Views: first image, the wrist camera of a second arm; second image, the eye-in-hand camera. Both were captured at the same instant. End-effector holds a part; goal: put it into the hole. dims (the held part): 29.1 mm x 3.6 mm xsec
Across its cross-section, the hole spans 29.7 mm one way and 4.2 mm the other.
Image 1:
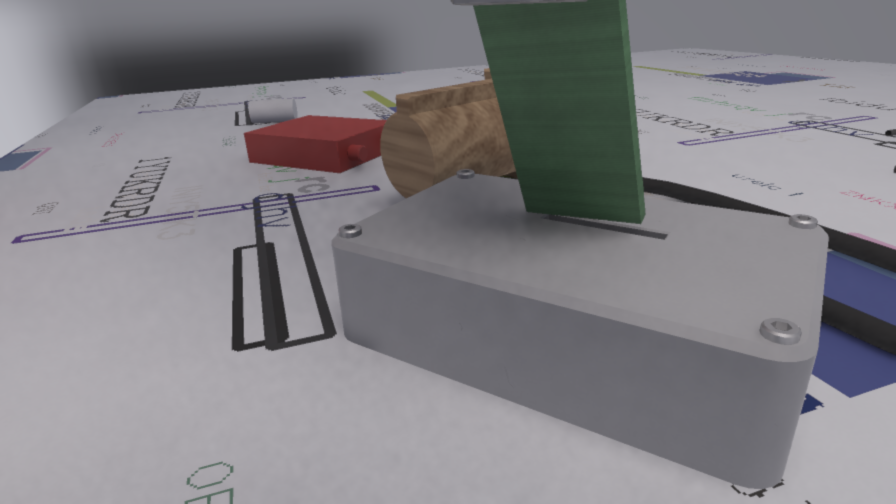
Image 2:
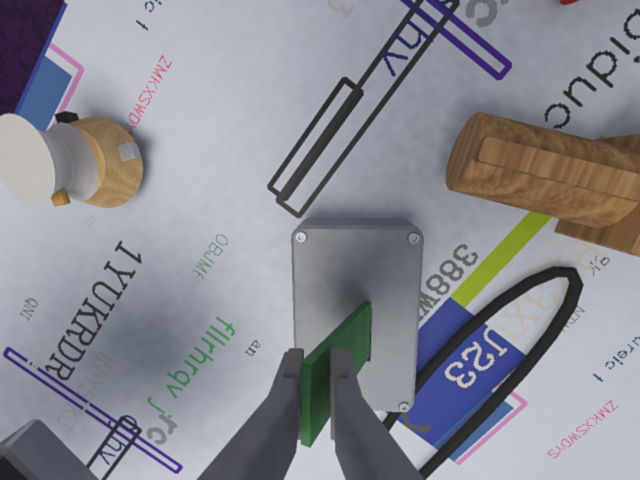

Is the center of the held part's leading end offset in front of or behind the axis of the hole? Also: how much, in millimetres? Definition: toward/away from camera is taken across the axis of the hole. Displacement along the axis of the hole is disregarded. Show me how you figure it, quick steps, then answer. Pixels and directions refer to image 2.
Image 2: tip at (366, 328), hole at (366, 335)
Image 1: tip at (583, 213), hole at (602, 224)
Let g be the gap along the axis, d the offset away from image 2's camera, and s the offset to the right in image 2
s ≈ 0.4 mm
In image 2 it looks -3.3 mm out along the axis: 0.48 g + 0.88 d = -3.3
In image 1 it looks 2.4 mm out along the axis: 0.93 g - 0.07 d + 0.36 s = 2.4
Solving: g = 2.1 mm, d = -4.9 mm
Final answer: 4.9 mm in front
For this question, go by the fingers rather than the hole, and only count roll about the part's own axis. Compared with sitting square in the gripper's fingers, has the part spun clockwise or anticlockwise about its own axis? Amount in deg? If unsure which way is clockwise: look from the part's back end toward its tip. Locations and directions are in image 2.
1° clockwise
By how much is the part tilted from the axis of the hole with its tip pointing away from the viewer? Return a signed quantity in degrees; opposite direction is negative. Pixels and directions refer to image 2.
7
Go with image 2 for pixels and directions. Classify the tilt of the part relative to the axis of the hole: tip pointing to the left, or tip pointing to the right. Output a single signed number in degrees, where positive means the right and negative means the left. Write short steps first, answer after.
Tip at (366, 328)
50 mm back along its center line: (326, 379)
If it were straight, that would be at (374, 396)
The difference has a component of 46.6 px to the left
At about 2.78 px/mm, that's 46.6 / 2.78 = 16.8 mm
Its back end leans asin(16.8 / 50) = 20° that way, so its tip points to the right
Final answer: 20
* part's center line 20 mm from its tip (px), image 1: (570, 143)
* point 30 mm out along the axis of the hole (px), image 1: (612, 97)
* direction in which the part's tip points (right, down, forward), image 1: [0.29, 0.74, 0.61]
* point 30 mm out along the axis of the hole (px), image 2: (370, 370)
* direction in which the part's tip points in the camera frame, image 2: [0.43, -0.12, 0.90]
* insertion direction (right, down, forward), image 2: [0.09, -0.21, 0.97]
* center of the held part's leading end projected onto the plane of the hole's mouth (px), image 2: (366, 326)
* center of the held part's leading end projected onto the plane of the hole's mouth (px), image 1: (582, 221)
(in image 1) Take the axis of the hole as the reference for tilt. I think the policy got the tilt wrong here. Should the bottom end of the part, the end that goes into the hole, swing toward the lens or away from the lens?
toward
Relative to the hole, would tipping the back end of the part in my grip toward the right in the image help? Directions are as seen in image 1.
Yes
